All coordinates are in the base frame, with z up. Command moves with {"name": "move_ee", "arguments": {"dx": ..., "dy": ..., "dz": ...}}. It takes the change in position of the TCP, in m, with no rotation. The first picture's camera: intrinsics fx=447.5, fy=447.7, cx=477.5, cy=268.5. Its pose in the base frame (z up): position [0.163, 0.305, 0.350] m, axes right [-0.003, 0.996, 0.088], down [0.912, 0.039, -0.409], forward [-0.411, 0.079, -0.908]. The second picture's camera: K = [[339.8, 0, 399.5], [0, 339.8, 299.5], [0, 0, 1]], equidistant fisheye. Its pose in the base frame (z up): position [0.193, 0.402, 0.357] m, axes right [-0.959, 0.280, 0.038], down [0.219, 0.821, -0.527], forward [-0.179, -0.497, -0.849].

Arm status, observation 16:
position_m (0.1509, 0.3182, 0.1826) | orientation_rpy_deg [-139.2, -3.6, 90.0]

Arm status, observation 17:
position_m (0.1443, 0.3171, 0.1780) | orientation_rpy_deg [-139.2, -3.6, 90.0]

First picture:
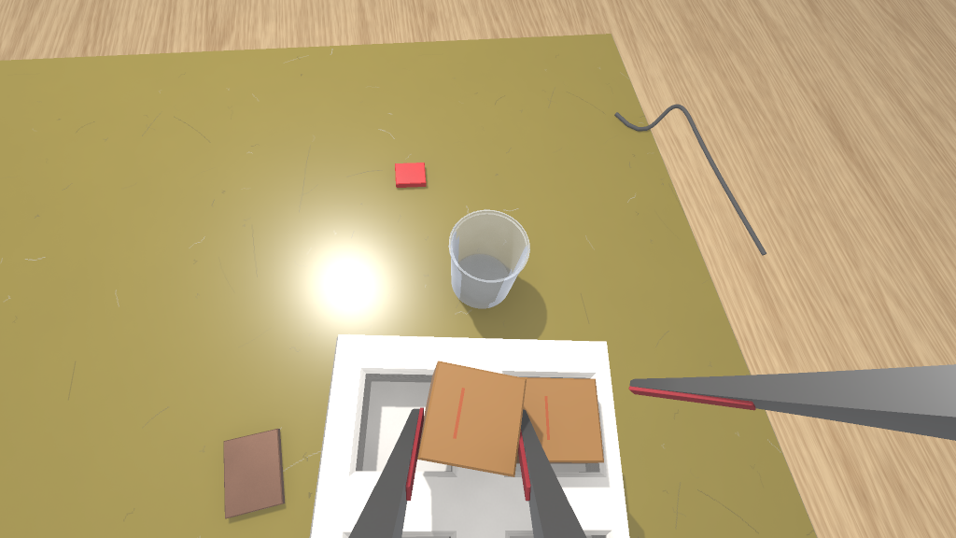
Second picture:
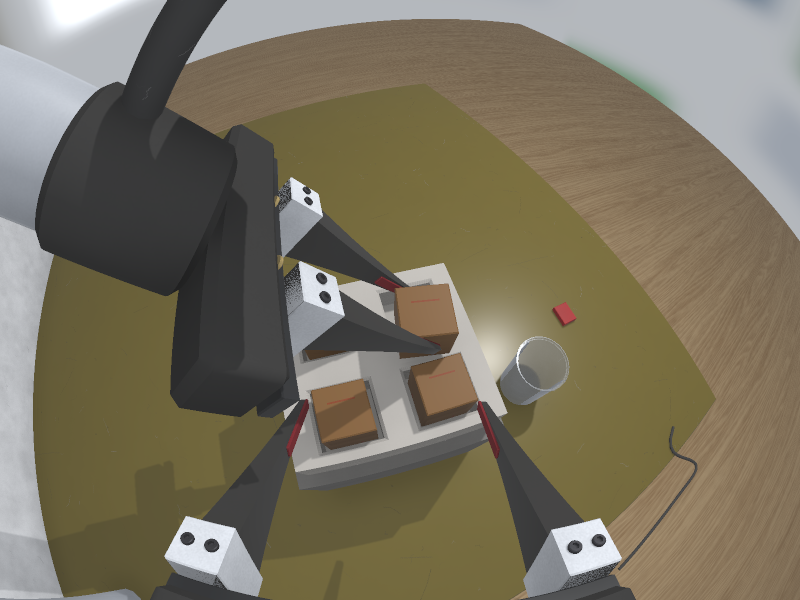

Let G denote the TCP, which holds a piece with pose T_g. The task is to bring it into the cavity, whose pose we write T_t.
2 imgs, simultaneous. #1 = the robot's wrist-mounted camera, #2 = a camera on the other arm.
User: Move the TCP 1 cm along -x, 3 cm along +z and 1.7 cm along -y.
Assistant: {"name": "move_ee", "arguments": {"dx": -0.0100, "dy": -0.0170, "dz": 0.0300}}
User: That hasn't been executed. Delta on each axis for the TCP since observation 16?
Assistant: (-0.0066, -0.0011, -0.0046)
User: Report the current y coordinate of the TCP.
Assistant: 0.3171 m
